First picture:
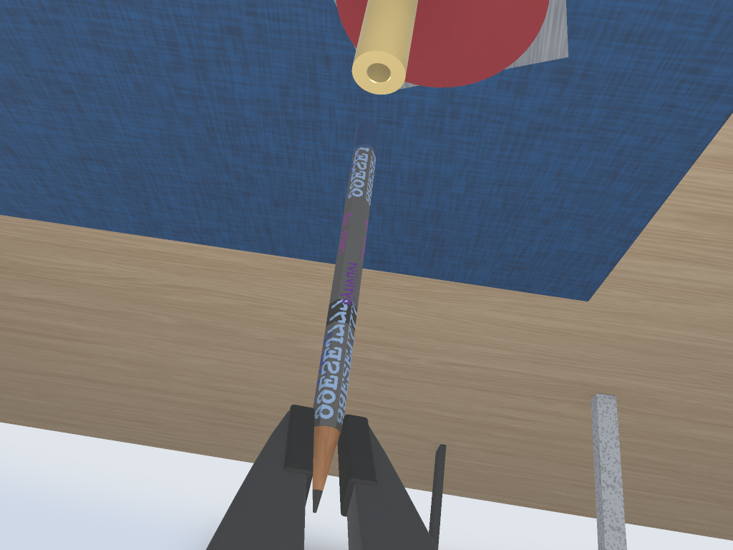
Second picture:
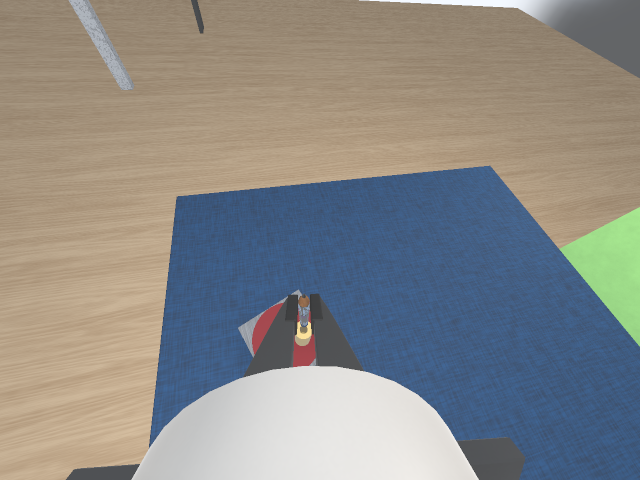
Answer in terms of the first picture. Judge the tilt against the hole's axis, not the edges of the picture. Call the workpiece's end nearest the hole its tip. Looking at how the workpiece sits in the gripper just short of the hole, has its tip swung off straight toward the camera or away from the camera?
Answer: Its tip has swung 5° away from the camera.
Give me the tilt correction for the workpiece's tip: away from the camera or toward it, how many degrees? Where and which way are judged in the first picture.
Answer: Toward the camera, 5°
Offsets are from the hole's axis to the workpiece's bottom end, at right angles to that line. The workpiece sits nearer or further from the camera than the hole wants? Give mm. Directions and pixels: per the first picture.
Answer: Further, 0.8 mm.
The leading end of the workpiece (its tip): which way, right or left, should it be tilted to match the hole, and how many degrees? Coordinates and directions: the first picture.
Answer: Right, 2°
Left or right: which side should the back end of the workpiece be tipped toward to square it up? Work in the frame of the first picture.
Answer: Left
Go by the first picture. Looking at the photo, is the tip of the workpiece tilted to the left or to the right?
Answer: To the left.
